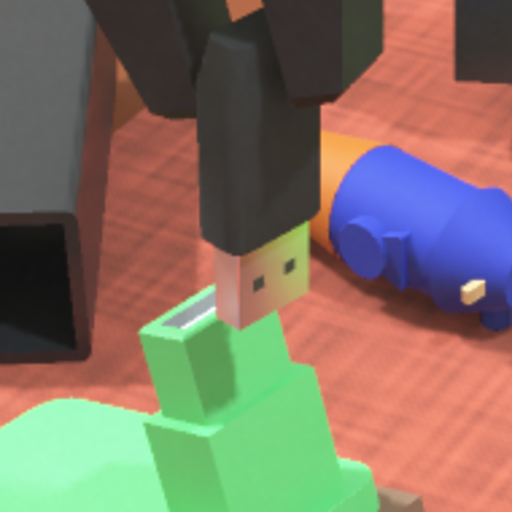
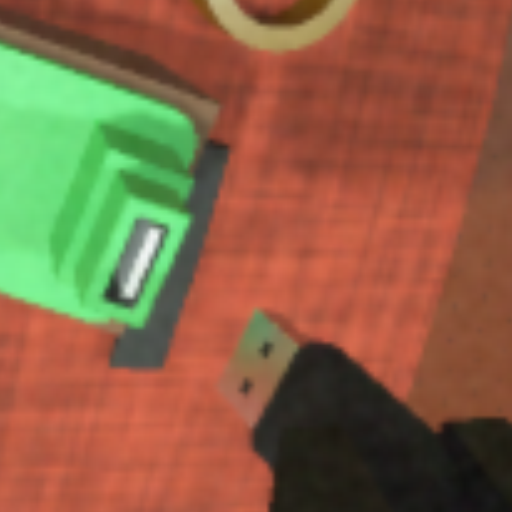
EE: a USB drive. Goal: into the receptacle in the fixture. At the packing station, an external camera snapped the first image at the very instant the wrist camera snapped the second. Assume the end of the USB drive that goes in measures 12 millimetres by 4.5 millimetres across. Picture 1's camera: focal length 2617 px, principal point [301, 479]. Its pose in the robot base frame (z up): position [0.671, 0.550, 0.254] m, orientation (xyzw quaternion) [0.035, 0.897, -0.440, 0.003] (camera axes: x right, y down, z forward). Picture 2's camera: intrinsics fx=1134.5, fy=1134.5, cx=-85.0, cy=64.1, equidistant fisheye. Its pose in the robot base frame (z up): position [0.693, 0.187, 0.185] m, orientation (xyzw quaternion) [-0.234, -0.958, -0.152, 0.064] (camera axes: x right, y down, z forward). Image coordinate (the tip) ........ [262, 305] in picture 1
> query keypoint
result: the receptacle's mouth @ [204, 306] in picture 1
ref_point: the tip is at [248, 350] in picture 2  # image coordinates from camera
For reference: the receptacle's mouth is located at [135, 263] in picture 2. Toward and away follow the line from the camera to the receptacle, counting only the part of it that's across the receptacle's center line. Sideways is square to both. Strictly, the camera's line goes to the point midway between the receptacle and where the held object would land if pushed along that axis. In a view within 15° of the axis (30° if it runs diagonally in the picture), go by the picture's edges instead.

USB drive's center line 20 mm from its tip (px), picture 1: [260, 168]
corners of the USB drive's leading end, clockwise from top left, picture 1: [214, 317], [284, 278], [309, 293], [239, 333]
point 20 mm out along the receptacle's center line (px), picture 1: [164, 165]
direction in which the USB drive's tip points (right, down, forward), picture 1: [0.00, 0.78, 0.63]
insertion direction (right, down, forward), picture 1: [0.23, 0.87, 0.44]
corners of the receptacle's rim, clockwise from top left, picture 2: [137, 214], [171, 226], [134, 311], [100, 299]
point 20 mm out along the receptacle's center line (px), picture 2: [157, 325]
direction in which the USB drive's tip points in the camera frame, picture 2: [-0.23, -0.27, 0.94]
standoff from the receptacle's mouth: 5 mm
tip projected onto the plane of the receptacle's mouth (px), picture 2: [240, 335]
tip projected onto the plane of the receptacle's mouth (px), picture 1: [271, 339]
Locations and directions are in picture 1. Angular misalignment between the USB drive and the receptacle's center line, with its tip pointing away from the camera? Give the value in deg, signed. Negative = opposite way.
14
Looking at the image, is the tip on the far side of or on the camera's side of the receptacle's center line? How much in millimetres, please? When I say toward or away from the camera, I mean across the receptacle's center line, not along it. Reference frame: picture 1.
16 mm to the camera's side
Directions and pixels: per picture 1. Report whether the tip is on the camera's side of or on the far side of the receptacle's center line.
camera's side
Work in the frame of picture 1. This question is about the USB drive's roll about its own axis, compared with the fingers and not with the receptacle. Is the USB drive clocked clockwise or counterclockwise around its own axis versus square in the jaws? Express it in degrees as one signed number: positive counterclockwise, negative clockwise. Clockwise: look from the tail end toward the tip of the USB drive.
-24
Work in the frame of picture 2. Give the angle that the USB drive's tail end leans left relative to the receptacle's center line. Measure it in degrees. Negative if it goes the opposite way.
-13
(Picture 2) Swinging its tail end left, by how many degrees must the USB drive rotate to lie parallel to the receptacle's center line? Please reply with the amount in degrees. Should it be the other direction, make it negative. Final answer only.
13
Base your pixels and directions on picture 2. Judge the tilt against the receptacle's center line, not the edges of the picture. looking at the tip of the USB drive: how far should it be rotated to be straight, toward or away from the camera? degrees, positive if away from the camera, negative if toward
+13°
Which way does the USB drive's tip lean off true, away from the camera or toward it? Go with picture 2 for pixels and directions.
Toward
